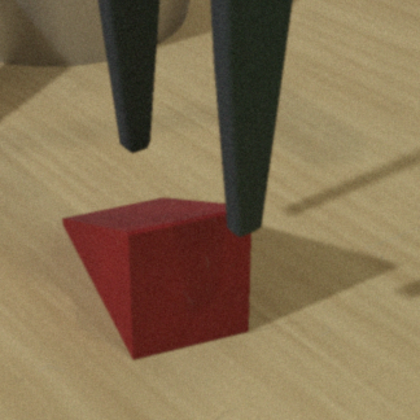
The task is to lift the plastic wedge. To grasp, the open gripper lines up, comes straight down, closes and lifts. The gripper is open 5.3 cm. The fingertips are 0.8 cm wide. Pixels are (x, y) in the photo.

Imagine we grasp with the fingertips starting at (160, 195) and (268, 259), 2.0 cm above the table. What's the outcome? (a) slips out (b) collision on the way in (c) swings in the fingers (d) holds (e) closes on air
a
